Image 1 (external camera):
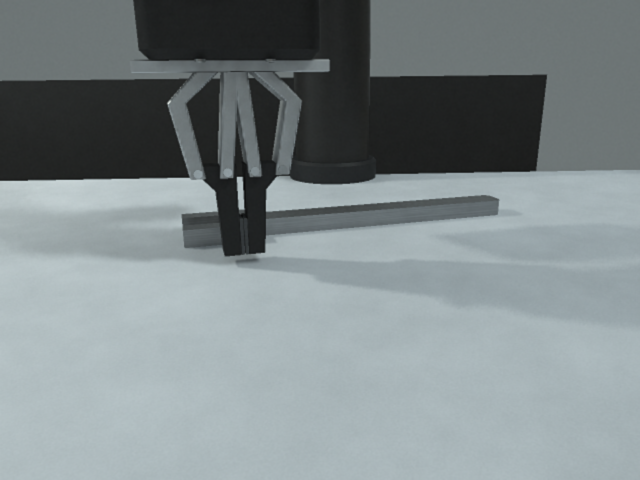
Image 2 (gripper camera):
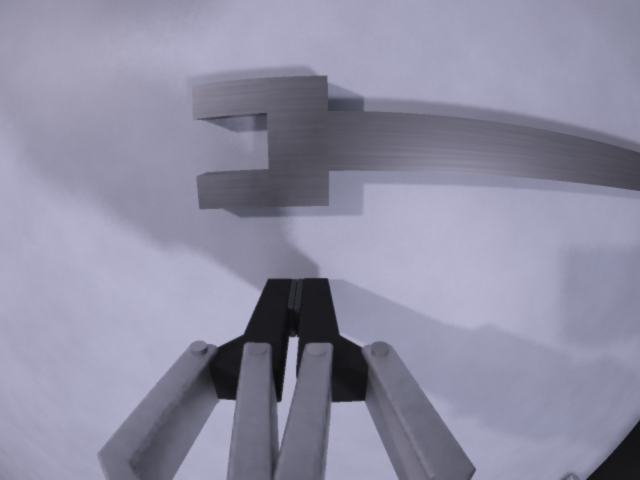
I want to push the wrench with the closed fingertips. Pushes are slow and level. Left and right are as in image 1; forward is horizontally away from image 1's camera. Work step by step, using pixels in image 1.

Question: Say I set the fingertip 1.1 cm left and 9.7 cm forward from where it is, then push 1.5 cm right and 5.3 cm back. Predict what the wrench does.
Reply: Center of mass: (336, 217)
Path: (246, 209) to (259, 229)
Looking along the push, its line passes 5.7 cm right of the center of mass.
Pushing on the right turns it counterclockwise.
Answer: It slides, and turns counterclockwise by about 15° (seen from above).
